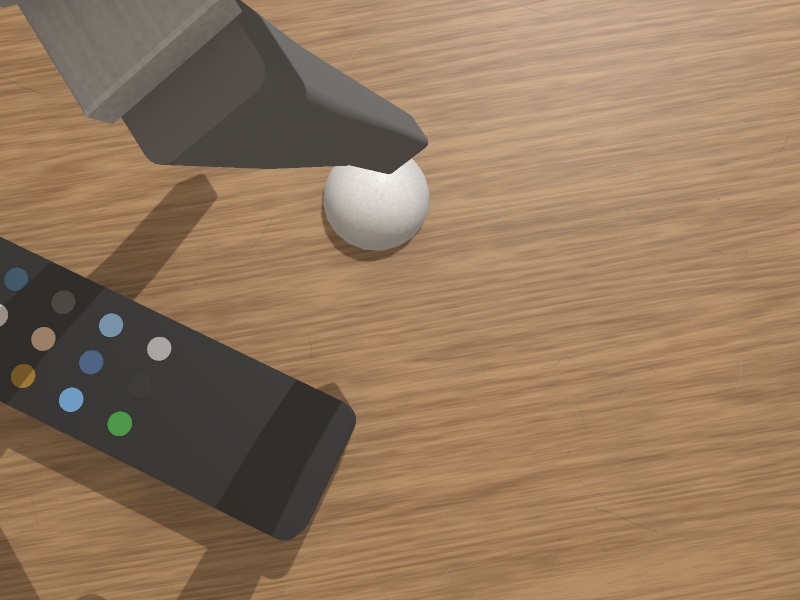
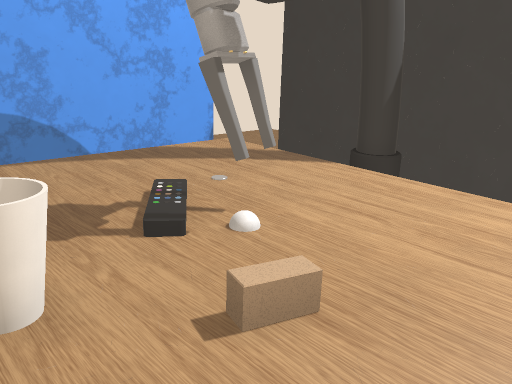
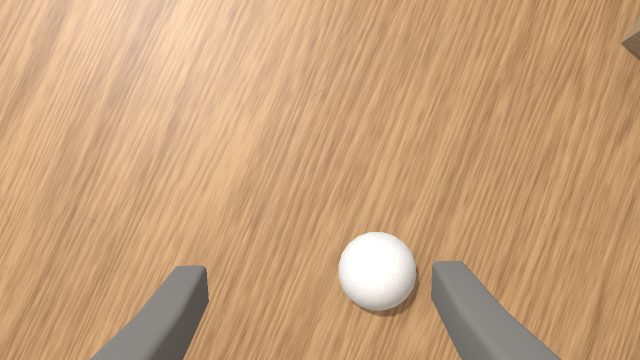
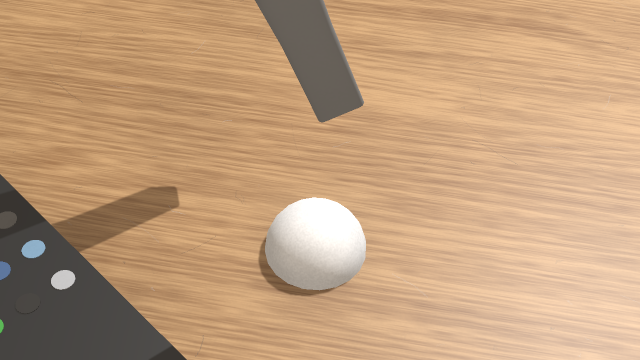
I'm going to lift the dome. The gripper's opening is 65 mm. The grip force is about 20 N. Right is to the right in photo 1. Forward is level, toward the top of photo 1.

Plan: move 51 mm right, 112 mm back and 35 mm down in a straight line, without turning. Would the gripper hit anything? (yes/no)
no
